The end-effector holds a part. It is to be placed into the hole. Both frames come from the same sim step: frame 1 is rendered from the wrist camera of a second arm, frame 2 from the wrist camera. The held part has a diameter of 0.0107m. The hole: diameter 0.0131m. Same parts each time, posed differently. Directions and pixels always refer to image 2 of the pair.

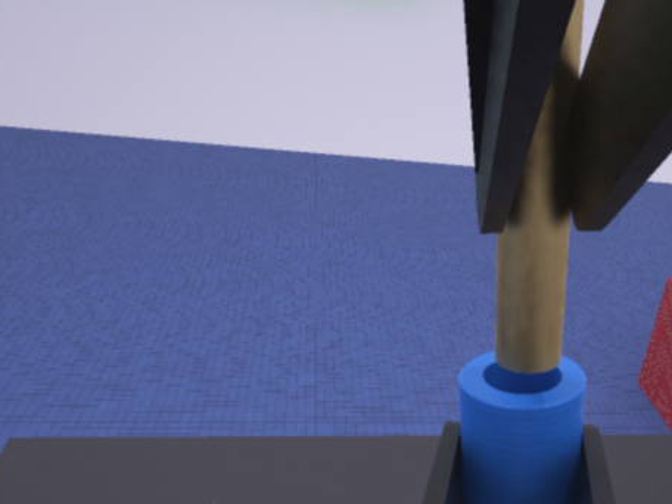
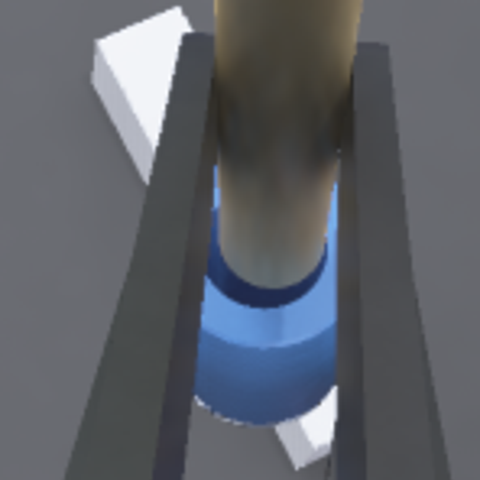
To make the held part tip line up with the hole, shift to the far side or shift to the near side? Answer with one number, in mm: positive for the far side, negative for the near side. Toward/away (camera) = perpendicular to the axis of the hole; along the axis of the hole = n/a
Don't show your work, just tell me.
0
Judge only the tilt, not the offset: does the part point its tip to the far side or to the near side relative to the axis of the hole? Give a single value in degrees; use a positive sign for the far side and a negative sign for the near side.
0.0
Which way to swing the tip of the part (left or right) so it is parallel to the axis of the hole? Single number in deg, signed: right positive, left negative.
+0.2
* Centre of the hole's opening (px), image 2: x=263, y=247
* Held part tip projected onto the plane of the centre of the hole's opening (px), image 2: x=271, y=248

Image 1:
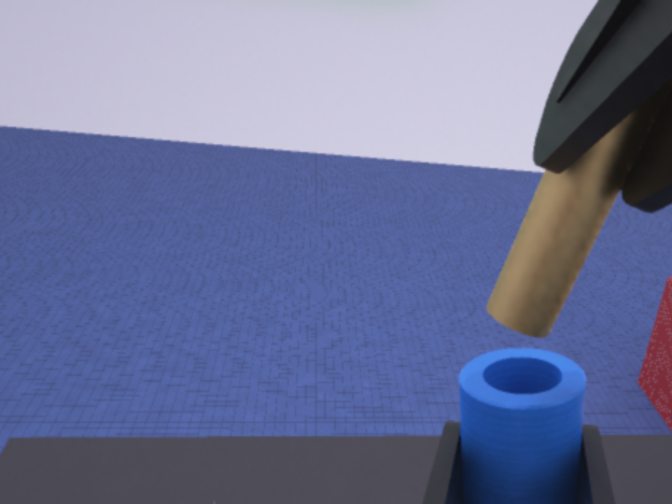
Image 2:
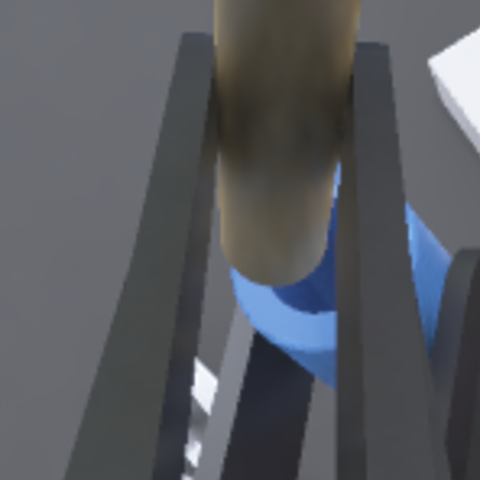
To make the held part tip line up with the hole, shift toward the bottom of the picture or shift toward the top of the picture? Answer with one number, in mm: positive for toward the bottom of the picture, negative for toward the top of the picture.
-2
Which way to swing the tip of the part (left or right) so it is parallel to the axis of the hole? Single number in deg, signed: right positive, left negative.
+22.6
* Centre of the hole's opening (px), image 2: x=321, y=254
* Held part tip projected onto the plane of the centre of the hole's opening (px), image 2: x=310, y=270

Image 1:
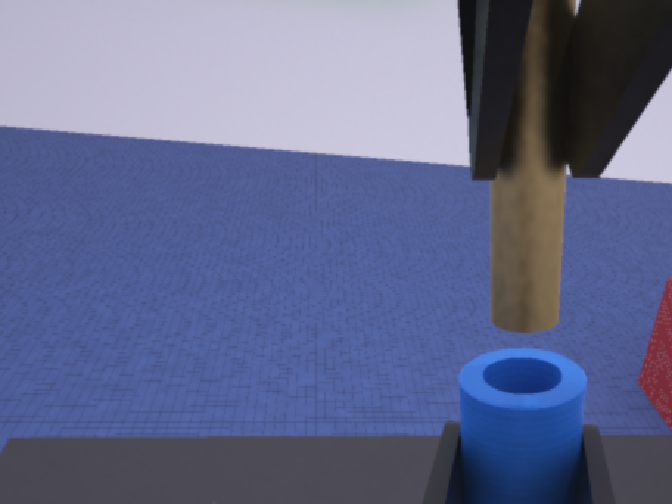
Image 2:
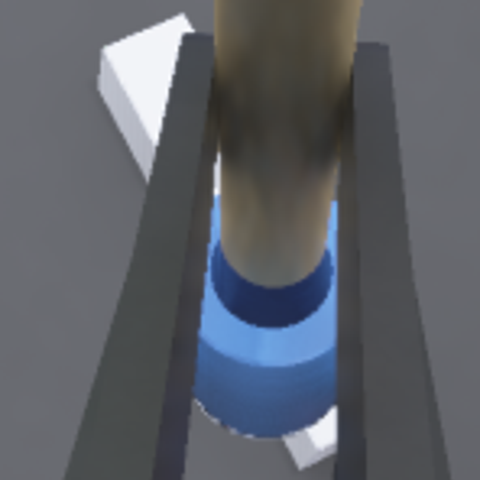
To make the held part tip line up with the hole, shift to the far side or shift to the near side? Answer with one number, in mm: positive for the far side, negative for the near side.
0
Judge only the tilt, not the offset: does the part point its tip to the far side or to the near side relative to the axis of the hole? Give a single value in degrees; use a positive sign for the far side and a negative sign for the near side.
0.0
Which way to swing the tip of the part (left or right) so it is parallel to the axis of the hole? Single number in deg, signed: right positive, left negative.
0.0
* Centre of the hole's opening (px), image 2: x=271, y=269
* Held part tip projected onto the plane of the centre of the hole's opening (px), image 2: x=271, y=269

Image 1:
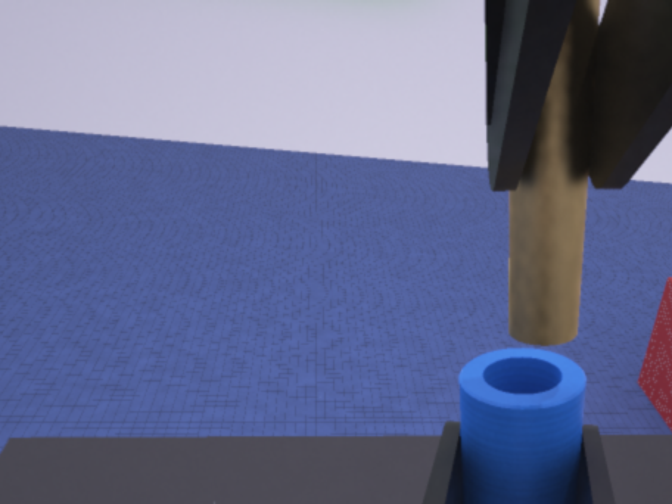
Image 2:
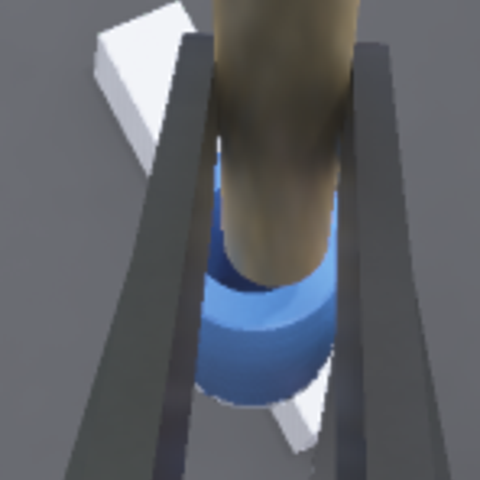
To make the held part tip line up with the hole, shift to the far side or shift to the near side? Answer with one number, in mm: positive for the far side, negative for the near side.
+4
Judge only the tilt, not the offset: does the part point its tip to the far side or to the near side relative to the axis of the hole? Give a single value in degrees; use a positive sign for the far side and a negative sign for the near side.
0.0
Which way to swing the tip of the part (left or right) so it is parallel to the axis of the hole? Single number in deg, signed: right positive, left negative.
-0.3
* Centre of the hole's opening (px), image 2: x=253, y=234
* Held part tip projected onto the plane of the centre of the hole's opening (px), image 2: x=274, y=267

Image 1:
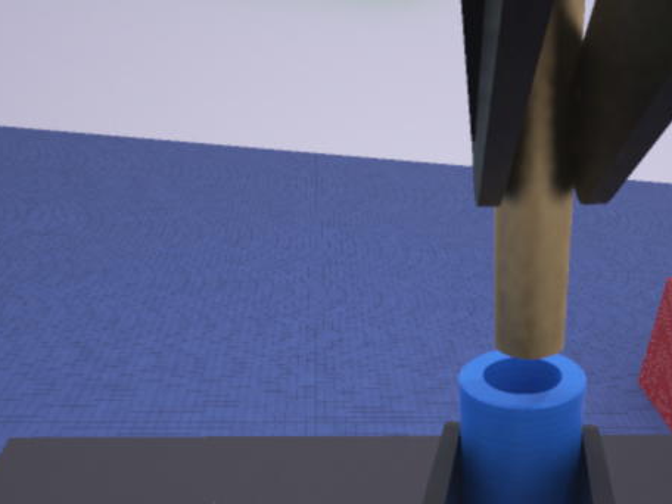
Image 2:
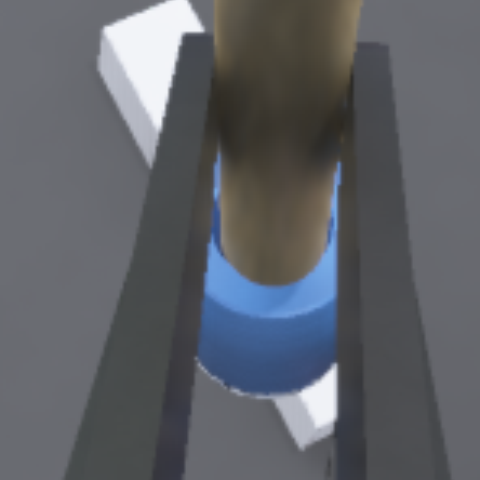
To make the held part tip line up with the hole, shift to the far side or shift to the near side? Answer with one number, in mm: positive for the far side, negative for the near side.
+5
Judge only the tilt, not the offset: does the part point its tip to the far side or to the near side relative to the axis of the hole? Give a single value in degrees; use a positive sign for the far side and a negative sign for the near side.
0.0
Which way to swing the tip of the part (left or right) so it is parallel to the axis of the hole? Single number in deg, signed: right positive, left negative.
0.0
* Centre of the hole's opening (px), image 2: x=271, y=221
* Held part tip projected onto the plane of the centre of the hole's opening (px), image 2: x=272, y=262

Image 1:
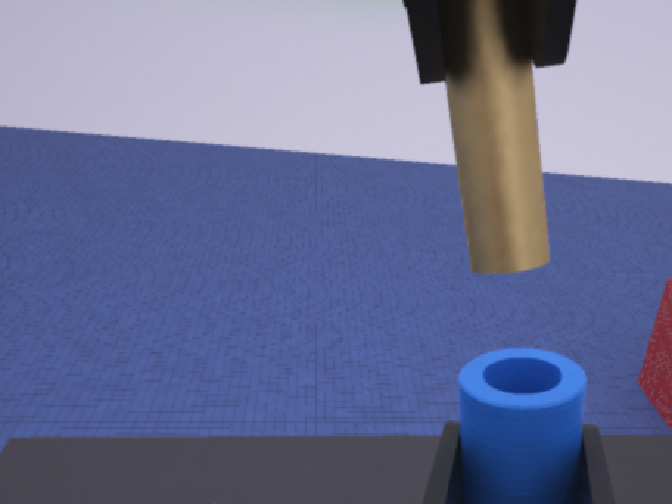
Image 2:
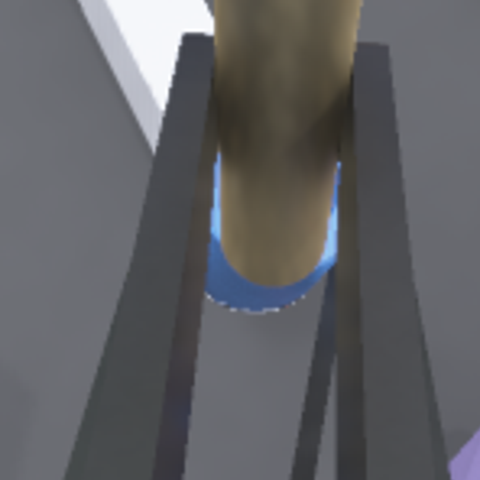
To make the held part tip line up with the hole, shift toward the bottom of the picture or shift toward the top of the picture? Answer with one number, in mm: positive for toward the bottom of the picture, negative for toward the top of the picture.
-11
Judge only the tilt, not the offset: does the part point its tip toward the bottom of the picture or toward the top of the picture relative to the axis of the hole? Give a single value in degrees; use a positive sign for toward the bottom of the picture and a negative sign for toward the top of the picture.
+9.4
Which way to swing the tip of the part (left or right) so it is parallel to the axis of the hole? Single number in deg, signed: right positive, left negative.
-5.8
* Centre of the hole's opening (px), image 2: x=285, y=182
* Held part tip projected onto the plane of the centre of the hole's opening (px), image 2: x=248, y=274
